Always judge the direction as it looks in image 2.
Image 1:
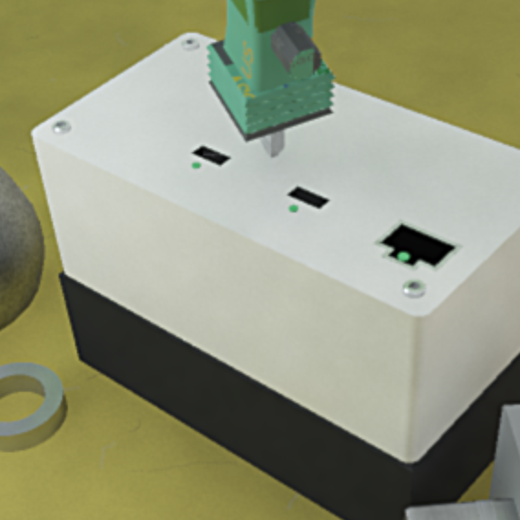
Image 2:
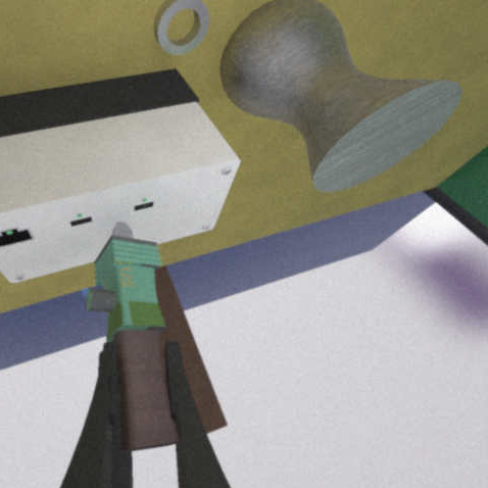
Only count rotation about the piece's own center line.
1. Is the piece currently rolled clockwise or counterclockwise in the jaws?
clockwise
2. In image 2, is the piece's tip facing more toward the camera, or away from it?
away
